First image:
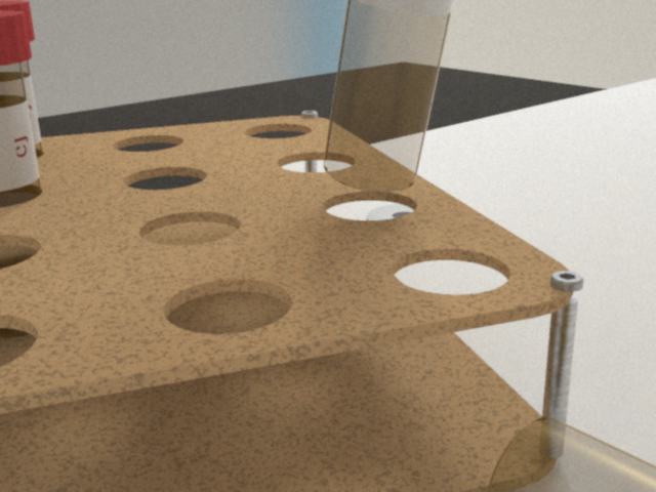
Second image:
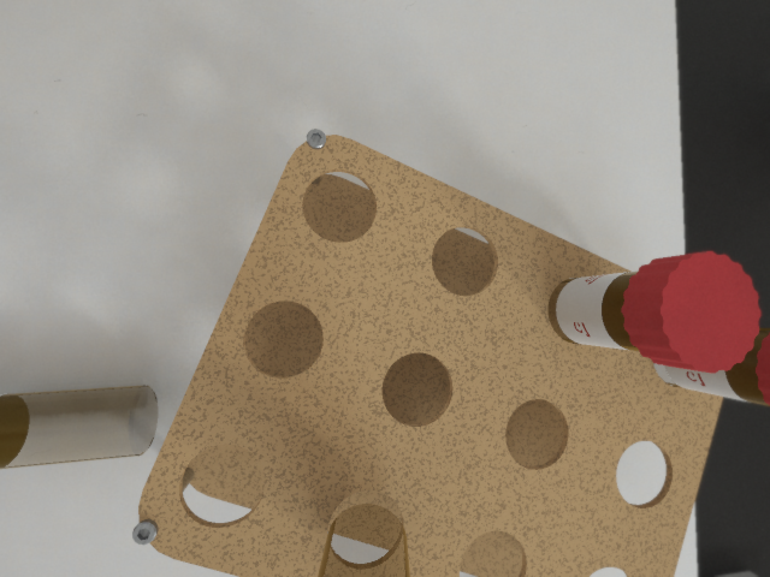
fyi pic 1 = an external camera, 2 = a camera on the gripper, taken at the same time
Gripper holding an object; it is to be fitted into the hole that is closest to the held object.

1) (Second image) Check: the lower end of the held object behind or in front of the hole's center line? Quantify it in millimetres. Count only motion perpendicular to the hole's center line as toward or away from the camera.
1.4 mm in front
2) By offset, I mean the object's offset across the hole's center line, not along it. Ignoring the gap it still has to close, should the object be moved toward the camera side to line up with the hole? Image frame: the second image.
No
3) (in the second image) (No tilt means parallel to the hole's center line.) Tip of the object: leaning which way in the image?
Right
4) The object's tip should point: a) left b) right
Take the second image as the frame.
a
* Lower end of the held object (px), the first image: (369, 174)
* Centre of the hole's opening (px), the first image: (369, 205)
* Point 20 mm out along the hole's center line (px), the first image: (369, 129)
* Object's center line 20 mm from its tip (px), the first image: (382, 99)
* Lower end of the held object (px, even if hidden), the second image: (367, 541)
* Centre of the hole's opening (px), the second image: (366, 529)
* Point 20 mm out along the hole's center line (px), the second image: (377, 570)
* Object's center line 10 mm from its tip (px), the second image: (365, 565)
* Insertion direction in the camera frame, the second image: [-0.19, 0.05, 0.98]
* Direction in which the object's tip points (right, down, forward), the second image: [0.00, 0.00, 1.00]
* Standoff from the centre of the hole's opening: 8.6 mm
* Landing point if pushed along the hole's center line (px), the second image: (363, 526)
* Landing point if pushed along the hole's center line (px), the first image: (369, 206)
